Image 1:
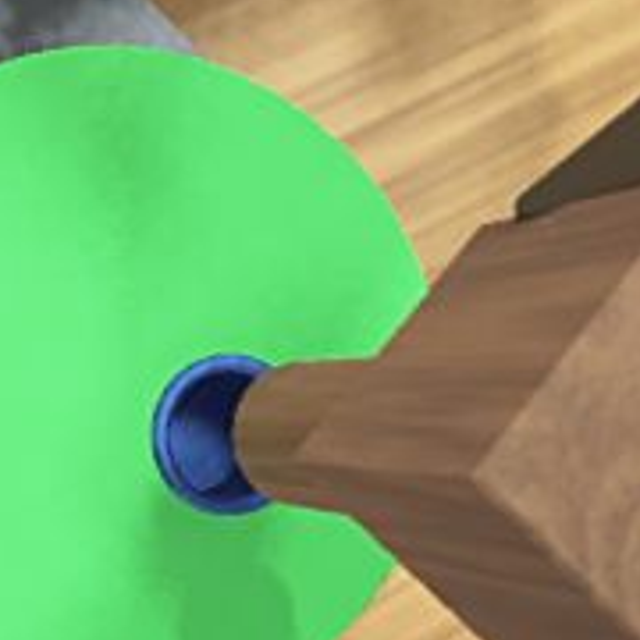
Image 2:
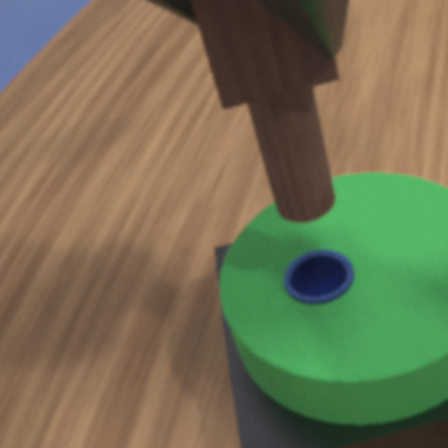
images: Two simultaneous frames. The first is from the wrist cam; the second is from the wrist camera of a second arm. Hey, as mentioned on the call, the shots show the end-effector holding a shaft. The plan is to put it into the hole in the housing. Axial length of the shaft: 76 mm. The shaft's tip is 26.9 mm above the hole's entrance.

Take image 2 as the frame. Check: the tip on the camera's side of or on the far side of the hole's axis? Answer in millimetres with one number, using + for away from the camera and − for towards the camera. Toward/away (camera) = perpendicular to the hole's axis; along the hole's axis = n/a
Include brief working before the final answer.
Image 2: tip at x=306, y=205, hole at x=318, y=273
Image 1: tip at x=297, y=433, hole at x=233, y=434
Let g be the gap along the axis, d the offset away from image 2's camera, and s the offset to the right in image 2
s ≈ 0.9 mm
In image 2 it looks 19.5 mm out along the axis: 0.7 g + 0.71 d = 19.5
In image 1 it looks 7.6 mm out along the axis: 0.33 g - 0.65 d - 0.69 s = 7.6
Solving: g = 26.9 mm, d = 1.0 mm
Answer: 1.0
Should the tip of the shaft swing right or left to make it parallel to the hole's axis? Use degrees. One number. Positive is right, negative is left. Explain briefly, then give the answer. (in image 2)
Tip at x=306, y=205
50 mm back along its center line: x=269, y=50
If it were straight, that would be at x=275, y=49
The difference has a component of 5.8 px left
At about 4.16 px/mm, that's 5.8 / 4.16 = 1.4 mm
Its back end leans asin(1.4 / 50) = 2° that way, so its tip points right
Answer: -2
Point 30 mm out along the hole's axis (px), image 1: x=316, y=434
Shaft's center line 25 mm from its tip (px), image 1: x=391, y=438
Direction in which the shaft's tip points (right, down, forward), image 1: [-0.36, -0.02, 0.93]
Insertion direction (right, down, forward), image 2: [0.08, 0.68, 0.73]
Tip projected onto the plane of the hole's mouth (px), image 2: x=320, y=271
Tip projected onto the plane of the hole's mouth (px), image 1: x=224, y=434
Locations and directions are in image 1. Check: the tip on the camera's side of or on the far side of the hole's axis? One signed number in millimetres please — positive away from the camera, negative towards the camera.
-1.2
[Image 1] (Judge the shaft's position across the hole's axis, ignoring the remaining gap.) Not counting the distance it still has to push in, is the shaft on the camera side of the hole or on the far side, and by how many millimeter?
On the camera side, 1.2 mm.
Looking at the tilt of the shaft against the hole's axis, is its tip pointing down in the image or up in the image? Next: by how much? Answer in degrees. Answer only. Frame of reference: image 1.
1° up
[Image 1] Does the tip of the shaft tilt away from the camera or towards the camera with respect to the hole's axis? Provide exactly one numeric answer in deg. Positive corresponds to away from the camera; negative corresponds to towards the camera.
-1
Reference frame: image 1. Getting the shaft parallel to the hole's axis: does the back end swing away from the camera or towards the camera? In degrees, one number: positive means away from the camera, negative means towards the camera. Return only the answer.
-1
